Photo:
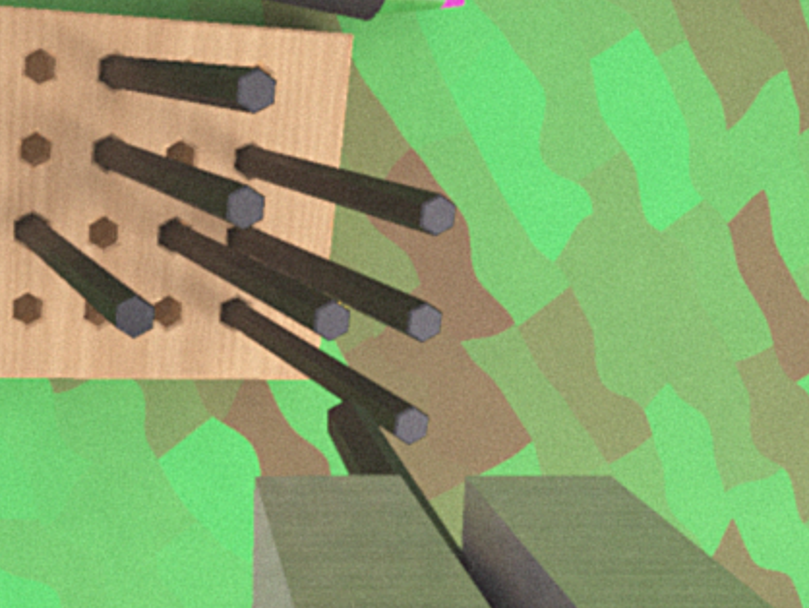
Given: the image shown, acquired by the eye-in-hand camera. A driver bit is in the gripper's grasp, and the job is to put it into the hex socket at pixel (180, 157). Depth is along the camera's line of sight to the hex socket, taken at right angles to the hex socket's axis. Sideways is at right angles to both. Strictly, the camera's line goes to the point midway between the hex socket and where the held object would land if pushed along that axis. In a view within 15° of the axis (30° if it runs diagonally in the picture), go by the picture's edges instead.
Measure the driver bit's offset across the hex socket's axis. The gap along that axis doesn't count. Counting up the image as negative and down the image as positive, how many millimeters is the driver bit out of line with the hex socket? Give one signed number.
+22.6 mm
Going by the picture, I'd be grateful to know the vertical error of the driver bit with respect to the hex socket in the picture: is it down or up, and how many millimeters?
Down, 22.6 mm
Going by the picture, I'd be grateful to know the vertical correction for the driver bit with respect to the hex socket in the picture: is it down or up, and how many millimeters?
Up, 22.6 mm
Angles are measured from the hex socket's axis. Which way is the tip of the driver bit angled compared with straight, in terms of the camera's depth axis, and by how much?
Away from the camera, 16°
